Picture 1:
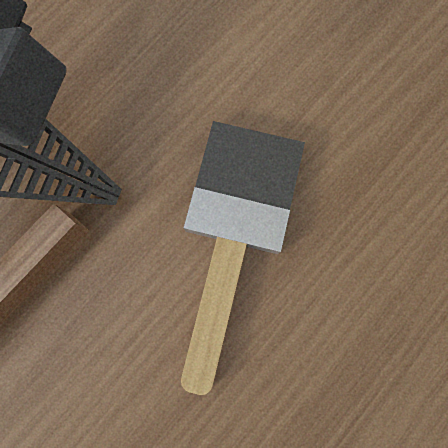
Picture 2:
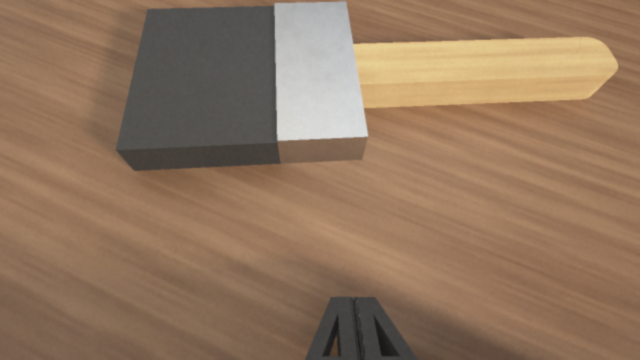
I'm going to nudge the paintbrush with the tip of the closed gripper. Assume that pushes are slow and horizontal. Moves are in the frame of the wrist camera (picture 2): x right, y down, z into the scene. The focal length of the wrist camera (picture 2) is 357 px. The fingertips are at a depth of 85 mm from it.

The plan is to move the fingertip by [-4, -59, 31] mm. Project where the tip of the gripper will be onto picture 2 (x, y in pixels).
[331, 92]

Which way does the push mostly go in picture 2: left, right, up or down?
up

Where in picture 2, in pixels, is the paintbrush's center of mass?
[327, 77]

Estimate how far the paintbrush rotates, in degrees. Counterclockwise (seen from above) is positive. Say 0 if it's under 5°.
0
